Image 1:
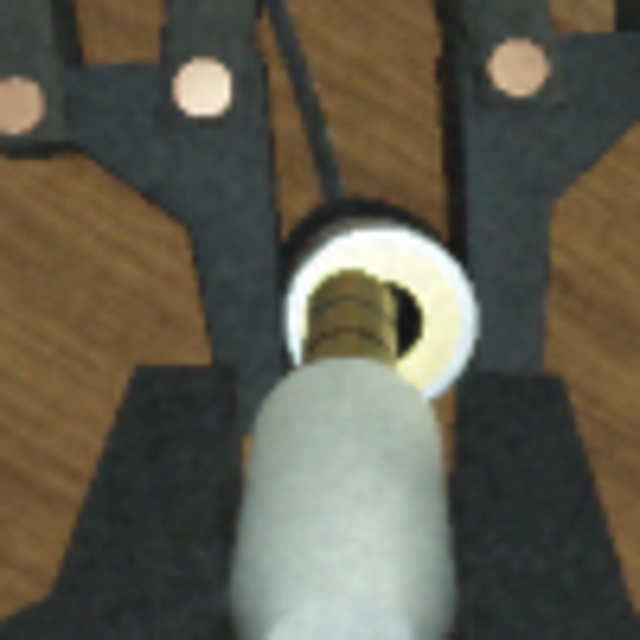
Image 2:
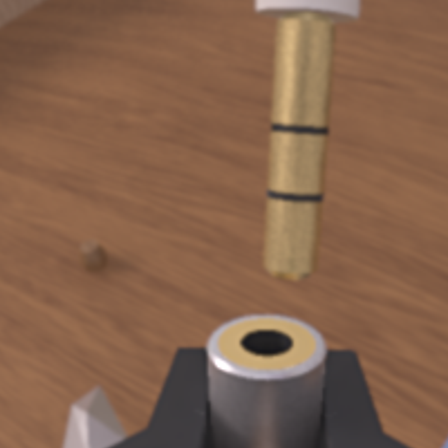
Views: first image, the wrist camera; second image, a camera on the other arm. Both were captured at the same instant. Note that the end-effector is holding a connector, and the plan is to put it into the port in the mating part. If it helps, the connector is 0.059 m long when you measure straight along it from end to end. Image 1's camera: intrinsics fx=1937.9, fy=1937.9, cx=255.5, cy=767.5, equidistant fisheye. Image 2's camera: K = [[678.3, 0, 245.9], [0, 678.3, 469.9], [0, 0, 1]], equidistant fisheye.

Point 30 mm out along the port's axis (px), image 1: (399, 359)
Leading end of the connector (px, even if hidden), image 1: (349, 306)
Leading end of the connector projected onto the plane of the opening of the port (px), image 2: (287, 352)
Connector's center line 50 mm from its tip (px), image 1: (342, 587)

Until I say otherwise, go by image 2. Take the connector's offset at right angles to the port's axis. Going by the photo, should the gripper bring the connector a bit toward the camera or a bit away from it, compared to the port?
A bit away from the camera, 2 mm.
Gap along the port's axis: 11 mm
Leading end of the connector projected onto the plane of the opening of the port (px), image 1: (346, 297)
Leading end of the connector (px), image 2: (289, 274)
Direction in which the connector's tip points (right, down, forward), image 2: [-0.05, 0.86, 0.52]

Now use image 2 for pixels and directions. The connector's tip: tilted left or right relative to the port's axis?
Left

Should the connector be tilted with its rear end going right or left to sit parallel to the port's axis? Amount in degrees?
Left, 2 degrees
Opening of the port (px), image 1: (380, 321)

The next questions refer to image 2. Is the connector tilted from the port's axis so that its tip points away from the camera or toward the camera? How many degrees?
Toward, 12 degrees
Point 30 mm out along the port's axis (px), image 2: (270, 107)
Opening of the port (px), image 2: (266, 342)
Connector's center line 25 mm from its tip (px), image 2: (304, 58)
